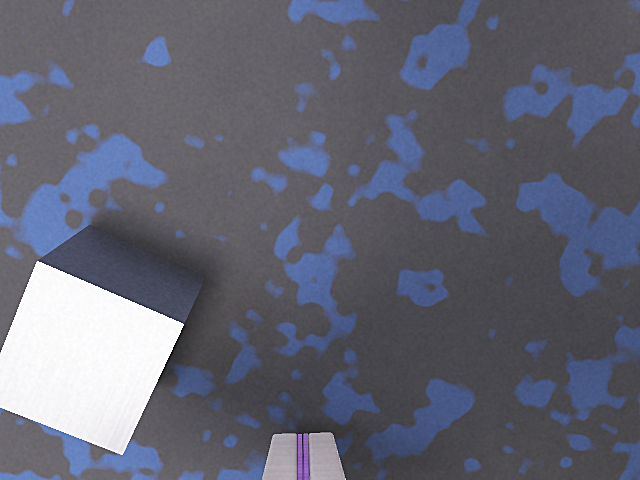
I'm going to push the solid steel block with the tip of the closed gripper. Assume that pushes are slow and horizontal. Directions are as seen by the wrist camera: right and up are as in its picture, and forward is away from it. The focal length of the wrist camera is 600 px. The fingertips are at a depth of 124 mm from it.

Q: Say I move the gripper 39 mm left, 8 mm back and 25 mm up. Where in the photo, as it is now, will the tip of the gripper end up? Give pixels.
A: (98, 343)

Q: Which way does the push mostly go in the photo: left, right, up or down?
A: left

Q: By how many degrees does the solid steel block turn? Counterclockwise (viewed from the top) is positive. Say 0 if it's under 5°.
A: -51
